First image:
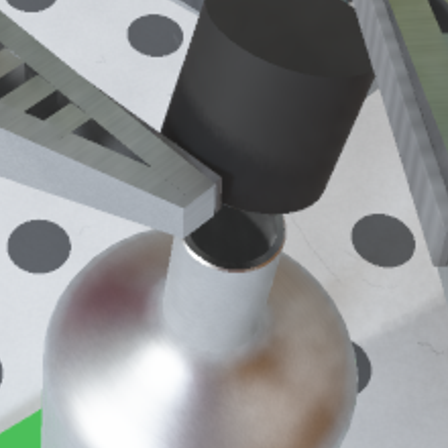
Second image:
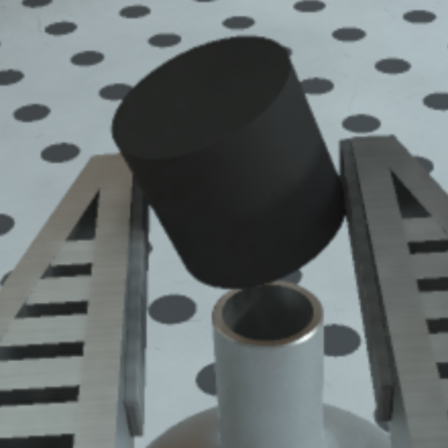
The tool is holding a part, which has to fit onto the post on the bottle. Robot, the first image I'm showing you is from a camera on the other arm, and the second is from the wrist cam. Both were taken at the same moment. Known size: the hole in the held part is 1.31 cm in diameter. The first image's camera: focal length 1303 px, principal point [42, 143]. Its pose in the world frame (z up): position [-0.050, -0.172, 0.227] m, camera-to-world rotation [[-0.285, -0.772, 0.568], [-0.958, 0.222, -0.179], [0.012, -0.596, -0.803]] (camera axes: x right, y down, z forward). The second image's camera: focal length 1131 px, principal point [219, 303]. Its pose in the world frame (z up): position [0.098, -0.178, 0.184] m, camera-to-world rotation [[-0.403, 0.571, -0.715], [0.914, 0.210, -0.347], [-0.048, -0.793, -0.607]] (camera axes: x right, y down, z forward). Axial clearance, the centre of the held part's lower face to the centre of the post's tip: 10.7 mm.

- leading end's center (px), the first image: [242, 159]
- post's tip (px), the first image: [231, 224]
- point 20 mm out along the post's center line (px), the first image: [260, 104]
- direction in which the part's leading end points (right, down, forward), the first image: [-0.21, 0.78, 0.59]
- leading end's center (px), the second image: [263, 227]
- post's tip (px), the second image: [267, 311]
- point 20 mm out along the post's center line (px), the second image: [262, 137]
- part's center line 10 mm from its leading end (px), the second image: [224, 146]
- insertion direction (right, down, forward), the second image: [0.05, 0.79, 0.61]
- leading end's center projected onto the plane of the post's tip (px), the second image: [266, 316]
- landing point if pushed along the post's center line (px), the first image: [228, 219]

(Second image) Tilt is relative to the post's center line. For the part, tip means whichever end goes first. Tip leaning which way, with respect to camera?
Away from the camera.

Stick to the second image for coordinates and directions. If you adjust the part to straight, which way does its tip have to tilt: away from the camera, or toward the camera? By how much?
Toward the camera, 5 degrees

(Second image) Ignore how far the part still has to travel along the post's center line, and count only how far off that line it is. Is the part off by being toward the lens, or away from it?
Toward the lens, 1 mm.

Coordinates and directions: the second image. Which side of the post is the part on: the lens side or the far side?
the lens side

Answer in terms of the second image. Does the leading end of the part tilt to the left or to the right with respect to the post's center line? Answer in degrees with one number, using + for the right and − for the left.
19

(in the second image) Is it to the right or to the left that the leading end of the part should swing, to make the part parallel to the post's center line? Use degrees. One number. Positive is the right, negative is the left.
-19
